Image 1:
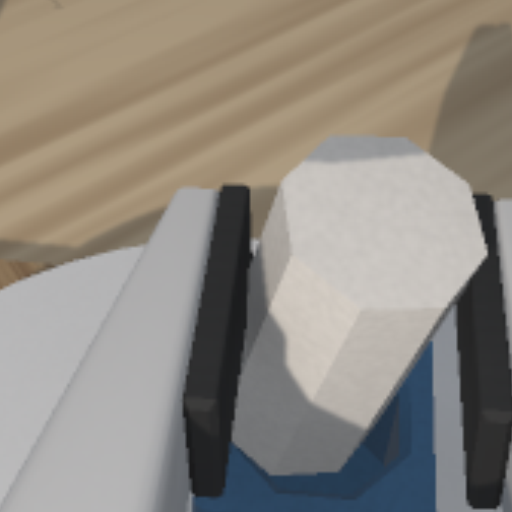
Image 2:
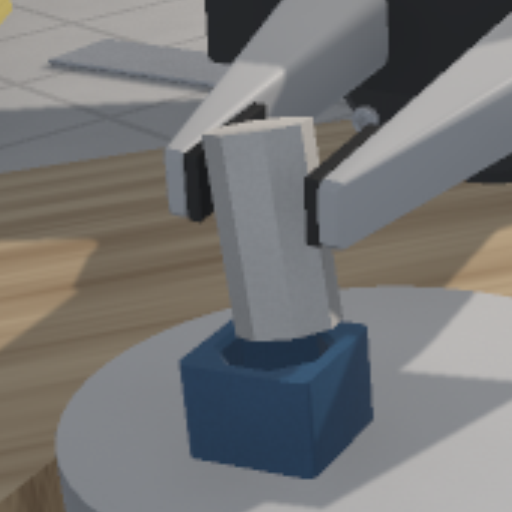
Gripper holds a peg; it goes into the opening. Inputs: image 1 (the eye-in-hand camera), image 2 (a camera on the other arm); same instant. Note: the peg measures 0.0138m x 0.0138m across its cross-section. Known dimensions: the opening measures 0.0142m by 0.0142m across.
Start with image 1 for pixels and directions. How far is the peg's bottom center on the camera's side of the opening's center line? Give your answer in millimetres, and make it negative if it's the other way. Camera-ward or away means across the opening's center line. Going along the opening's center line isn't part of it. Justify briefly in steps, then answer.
Image 1: bottom at (294, 394), opening at (320, 411)
Image 2: bottom at (289, 327), opening at (274, 344)
Let g be the gap along the axis, d the offset away from image 1's camera, and s the offset to the right in image 1
s ≈ -2.4 mm
In image 1 it looks 1.1 mm out along the axis: 0.54 g + 0.84 d + 0.02 s = 1.1
In image 2 it looks 2.2 mm out along the axis: 0.91 g - 0.34 d + 0.24 s = 2.2
Solving: g = 2.9 mm, d = -0.5 mm
=> 0.5
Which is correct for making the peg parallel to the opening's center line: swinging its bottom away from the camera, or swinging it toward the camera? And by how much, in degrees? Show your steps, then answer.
If it were straight, the peg would be seen about 34° from end-on
It's seen about 28° from end-on
Its rear end leans 34 - 28 = 6° toward the camera, so its bottom points away from the camera
=> Toward, 6°
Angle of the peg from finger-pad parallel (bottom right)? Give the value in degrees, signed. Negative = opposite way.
-14
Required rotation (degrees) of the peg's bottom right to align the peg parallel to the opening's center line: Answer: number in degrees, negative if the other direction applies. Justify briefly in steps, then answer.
Bottom at (294, 394)
20 mm back along its center line: (355, 276)
If it were straight, that would be at (314, 240)
The difference has a component of 44.7 px right
At about 13.56 px/mm, that's 44.7 / 13.56 = 3.3 mm
Its rear end leans asin(3.3 / 20) = 9° that way, so its bottom points left
=> 9
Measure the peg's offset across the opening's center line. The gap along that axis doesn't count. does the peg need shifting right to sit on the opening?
yes
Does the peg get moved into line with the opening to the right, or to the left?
right
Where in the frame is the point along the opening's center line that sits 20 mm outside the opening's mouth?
(344, 264)
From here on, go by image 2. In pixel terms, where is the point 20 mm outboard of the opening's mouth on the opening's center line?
(261, 209)
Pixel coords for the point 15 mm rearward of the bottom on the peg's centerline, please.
(272, 220)
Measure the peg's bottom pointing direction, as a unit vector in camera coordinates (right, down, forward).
[0.13, 0.95, 0.29]
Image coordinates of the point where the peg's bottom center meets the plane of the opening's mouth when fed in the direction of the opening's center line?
(291, 345)
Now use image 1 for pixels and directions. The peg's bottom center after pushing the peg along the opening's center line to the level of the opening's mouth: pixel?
(292, 412)
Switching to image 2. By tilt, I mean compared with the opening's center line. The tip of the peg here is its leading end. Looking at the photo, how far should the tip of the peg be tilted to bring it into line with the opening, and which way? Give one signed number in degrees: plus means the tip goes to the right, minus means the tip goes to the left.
-4°
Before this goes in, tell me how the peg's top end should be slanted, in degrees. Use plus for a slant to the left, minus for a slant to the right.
-4°
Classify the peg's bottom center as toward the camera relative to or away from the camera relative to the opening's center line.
Toward
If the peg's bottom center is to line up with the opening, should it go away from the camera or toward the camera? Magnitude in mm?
Away, 0.9 mm
